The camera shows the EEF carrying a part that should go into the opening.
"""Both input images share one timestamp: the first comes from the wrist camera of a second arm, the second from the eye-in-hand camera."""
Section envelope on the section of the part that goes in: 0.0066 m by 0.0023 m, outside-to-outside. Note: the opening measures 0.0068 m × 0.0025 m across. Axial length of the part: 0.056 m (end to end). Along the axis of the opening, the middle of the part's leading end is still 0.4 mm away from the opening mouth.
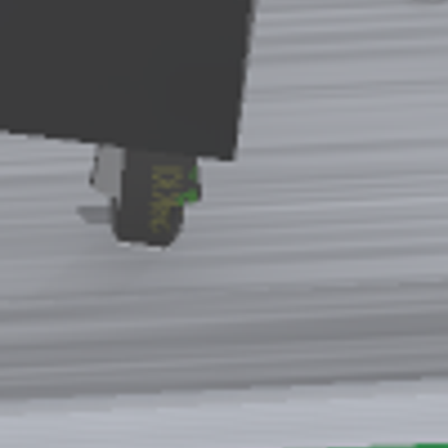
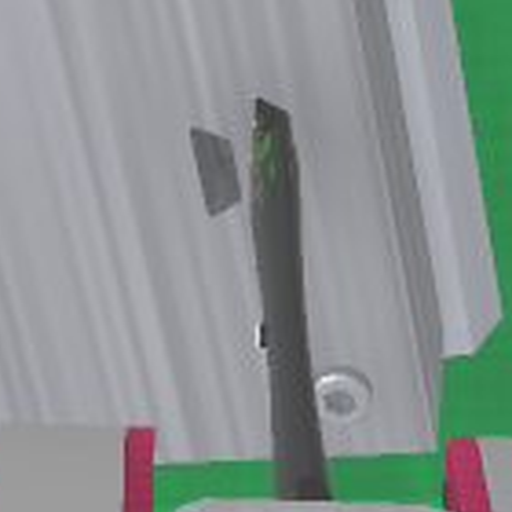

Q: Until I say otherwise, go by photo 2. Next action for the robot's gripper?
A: Tilt the part's back end 8° to the left and 4° further from the camera, pivoting on its leading end. Twist it 13° anticlockwise, as seen from its back end. Shift the part 3 mm to the left and 4 mm further from the camera. Then push it straight in.

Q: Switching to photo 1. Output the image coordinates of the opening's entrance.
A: [113, 214]

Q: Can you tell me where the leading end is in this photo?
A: [143, 239]

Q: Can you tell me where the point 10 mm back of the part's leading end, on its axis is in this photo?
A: [146, 167]

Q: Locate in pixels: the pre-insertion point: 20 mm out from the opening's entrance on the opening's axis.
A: [109, 37]

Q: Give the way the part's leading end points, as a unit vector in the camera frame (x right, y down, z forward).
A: [0.02, 0.68, 0.73]

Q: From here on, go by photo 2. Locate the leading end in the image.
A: [270, 138]

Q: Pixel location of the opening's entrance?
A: [217, 171]

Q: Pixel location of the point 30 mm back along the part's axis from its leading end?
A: [295, 441]

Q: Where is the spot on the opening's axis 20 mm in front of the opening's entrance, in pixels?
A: [168, 370]

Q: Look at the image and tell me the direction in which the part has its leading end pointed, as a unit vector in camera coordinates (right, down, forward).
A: [0.02, -0.39, 0.92]

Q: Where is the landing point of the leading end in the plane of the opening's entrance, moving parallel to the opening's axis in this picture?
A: [270, 134]

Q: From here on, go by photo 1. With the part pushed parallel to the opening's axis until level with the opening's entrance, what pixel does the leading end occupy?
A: [143, 242]
